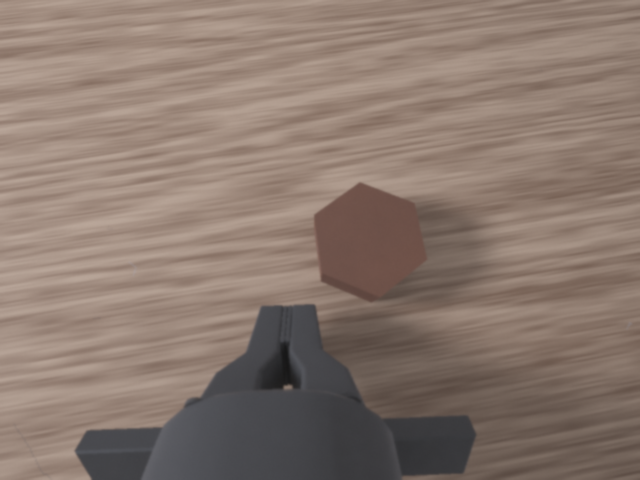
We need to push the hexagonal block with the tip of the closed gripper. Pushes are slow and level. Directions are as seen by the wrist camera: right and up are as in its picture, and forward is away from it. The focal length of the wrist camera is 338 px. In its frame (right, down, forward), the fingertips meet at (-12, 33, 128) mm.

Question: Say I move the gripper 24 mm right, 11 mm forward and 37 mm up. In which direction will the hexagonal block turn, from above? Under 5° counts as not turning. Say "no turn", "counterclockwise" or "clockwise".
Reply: clockwise

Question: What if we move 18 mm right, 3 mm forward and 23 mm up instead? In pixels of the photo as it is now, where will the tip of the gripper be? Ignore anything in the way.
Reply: (335, 264)

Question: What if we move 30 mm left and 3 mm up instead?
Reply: (209, 319)

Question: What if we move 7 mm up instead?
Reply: (289, 307)

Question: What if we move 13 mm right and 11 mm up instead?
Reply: (325, 298)

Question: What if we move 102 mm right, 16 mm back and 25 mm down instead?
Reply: (591, 412)

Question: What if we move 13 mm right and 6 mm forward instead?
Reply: (322, 323)
